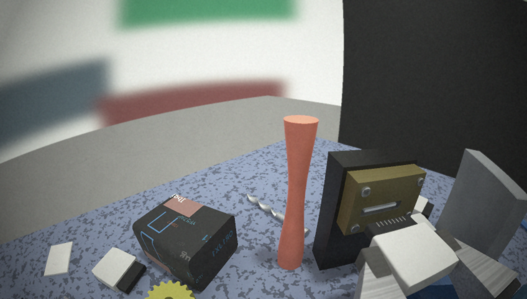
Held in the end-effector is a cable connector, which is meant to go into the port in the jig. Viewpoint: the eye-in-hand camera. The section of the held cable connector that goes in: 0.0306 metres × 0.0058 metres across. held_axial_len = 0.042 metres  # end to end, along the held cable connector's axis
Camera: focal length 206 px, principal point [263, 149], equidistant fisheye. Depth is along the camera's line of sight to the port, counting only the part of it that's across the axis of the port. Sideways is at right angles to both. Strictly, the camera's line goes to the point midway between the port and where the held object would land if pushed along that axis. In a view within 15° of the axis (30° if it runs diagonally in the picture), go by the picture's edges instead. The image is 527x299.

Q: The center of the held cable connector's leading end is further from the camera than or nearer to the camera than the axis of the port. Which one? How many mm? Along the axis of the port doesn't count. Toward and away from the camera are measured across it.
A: Nearer, 3.5 mm
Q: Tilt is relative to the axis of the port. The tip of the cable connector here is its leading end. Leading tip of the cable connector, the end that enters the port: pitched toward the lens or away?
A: Away
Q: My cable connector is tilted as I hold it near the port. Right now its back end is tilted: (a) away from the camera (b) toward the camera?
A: b
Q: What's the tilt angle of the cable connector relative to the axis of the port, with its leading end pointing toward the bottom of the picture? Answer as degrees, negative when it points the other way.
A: 1
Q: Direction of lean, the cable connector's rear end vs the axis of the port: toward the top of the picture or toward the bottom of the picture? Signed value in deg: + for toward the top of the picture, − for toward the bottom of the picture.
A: 1
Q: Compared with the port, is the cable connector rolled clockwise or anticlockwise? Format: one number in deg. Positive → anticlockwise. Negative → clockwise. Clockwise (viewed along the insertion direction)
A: -1
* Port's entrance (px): [382, 208]
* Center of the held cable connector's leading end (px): [387, 223]
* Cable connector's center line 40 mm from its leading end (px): [430, 275]
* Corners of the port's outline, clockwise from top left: [362, 208], [401, 200], [398, 208], [359, 217]
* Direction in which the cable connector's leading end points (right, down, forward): [-0.07, -0.32, 0.95]
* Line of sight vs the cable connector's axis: 55°
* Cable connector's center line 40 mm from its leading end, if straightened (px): [430, 277]
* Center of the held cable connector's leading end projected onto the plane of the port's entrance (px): [376, 209]
